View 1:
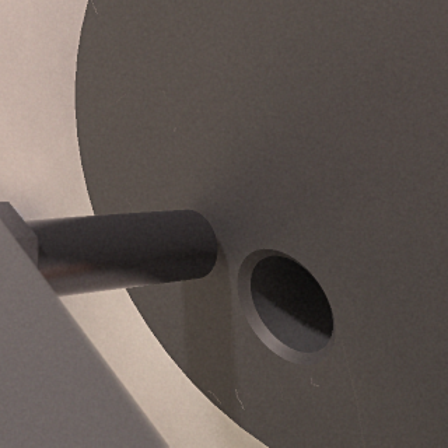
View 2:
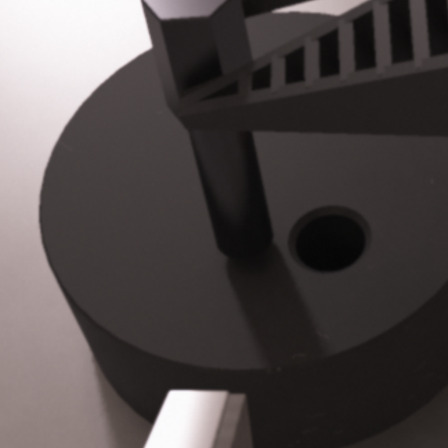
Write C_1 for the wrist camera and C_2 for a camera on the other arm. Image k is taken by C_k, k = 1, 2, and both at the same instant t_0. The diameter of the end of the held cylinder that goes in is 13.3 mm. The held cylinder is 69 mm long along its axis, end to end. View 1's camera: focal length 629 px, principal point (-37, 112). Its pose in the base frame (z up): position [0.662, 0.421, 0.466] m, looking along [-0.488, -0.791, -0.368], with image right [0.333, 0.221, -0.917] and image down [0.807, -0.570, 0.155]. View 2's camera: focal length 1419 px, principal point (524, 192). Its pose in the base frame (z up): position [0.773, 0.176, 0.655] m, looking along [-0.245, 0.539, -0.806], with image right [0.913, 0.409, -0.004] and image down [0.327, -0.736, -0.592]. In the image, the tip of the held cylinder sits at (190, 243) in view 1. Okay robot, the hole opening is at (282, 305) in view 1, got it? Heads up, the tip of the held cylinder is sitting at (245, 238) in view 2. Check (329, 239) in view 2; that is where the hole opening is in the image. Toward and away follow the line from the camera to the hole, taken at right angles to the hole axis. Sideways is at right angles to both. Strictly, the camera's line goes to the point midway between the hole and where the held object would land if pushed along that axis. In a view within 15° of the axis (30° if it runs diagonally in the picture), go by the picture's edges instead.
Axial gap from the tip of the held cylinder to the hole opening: 3.1 mm
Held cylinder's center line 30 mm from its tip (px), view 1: (62, 256)
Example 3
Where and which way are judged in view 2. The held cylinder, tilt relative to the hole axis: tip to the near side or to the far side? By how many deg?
Near side, 11°
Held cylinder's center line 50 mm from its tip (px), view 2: (205, 67)
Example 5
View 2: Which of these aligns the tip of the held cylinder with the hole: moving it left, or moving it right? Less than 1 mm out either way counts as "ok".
Right
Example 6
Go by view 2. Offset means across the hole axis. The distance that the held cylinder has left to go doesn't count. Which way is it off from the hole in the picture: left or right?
Left
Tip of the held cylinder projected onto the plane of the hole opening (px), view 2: (247, 245)
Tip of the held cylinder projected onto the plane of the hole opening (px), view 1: (202, 240)
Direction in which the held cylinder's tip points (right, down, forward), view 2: [0.03, 0.73, 0.68]
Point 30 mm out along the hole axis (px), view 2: (314, 161)
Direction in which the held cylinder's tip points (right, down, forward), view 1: [0.90, 0.02, 0.44]
